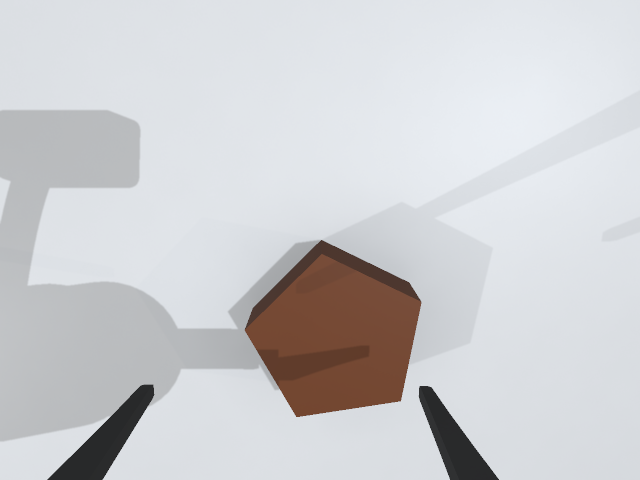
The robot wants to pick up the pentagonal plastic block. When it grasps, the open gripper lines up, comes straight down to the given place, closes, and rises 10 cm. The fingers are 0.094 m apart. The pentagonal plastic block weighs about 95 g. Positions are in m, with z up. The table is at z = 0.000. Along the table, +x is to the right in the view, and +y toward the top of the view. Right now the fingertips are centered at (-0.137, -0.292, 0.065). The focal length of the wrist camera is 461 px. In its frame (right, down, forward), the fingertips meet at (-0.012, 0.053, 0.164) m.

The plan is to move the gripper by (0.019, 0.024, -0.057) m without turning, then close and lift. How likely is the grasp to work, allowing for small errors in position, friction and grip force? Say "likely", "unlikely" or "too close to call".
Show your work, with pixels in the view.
Open fingertips: (234, 276) and (436, 278)
Their height above the table: 0.008 m
Way in: clear.
The fingers overlap it by 0.019 m from their tips.
They meet a corner or a slope.
That's too steep for friction to hold.
Answer: unlikely

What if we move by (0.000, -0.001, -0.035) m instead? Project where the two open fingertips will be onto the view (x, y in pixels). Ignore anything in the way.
(182, 349) and (401, 350)

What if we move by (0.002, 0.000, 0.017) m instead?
(142, 418) and (437, 419)
